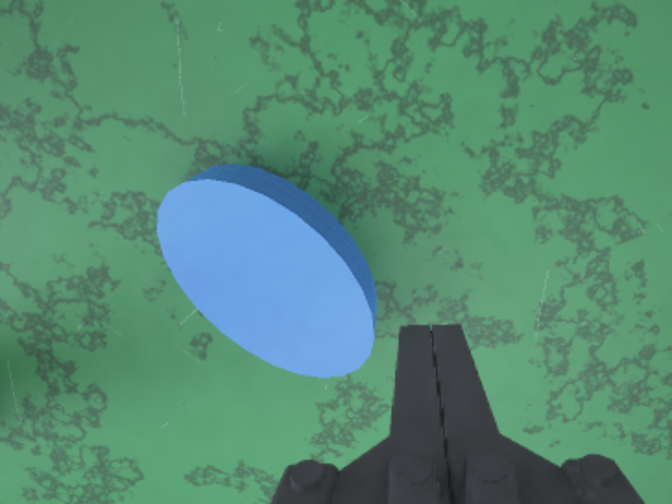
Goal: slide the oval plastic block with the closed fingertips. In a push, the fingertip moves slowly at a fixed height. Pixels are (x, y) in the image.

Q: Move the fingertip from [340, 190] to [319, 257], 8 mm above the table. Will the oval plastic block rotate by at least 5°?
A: Yes

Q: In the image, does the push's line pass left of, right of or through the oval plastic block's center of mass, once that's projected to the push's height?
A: Right of it

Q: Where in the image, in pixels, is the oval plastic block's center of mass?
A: [278, 270]

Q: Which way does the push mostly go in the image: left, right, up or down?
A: down
